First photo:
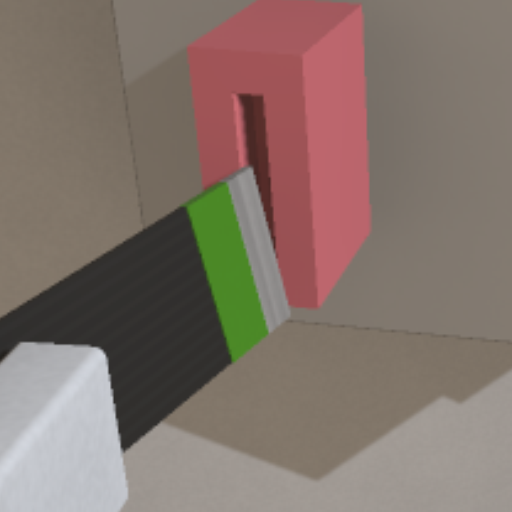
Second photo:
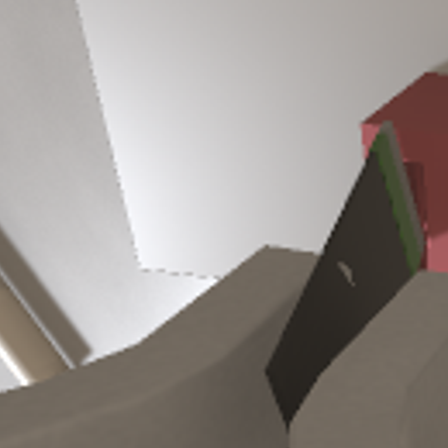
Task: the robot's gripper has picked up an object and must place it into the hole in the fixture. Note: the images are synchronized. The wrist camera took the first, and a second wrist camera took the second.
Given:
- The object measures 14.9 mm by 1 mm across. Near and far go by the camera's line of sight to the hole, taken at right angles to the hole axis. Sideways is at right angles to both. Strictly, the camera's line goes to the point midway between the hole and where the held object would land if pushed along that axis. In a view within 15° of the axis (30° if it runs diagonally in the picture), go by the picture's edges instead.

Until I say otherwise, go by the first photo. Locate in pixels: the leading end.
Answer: (268, 243)
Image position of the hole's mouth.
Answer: (256, 184)
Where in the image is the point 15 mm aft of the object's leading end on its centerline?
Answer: (172, 312)
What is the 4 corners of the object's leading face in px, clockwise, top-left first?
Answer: (243, 166), (252, 166), (291, 315), (282, 315)
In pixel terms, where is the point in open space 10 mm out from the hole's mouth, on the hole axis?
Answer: (217, 225)
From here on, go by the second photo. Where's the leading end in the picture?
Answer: (404, 184)
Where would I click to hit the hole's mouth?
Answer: (416, 228)
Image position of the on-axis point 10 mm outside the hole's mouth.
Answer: (382, 266)
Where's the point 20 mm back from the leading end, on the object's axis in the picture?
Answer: (377, 257)
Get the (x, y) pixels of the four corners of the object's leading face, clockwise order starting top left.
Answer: (382, 121), (391, 120), (425, 242), (416, 243)
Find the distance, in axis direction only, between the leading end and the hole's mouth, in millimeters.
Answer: 0
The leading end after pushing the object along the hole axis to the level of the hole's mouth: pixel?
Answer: (405, 183)
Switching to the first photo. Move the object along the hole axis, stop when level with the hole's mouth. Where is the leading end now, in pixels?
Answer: (268, 242)
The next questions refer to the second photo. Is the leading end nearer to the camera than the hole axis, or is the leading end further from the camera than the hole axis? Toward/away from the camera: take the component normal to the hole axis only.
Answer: Nearer
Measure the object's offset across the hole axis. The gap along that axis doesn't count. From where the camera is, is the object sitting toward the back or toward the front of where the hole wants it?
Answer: front
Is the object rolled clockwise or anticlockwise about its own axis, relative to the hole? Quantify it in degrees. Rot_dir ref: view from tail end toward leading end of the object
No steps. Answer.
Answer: 10.1 degrees anticlockwise
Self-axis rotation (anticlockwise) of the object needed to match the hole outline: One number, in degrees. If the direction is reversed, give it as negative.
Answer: -10.1
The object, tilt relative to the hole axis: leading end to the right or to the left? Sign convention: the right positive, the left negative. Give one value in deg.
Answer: -8.9
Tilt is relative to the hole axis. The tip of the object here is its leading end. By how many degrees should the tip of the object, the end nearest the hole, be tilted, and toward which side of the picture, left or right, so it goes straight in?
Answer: 8.9° to the right
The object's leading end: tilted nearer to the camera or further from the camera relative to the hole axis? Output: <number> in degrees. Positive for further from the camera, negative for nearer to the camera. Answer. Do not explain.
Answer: 10.6
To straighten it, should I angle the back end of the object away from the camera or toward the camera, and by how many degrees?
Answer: Away from the camera, 10.6 degrees
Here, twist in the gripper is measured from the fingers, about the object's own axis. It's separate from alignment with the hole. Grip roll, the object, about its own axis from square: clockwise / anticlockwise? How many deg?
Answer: 10.5 degrees anticlockwise
